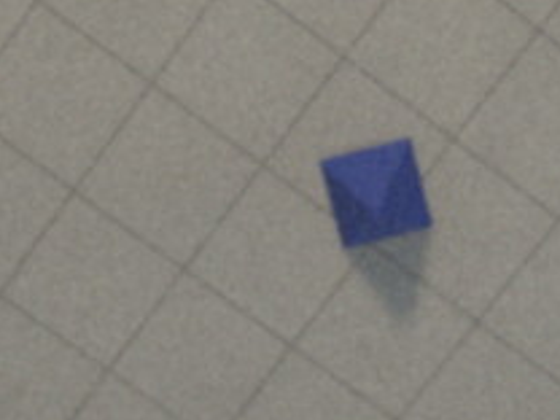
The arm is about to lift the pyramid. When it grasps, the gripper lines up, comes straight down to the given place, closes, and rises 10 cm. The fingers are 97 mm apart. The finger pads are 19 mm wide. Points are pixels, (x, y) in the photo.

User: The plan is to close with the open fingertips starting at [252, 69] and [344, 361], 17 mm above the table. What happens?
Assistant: The fingers miss it, and close on air.
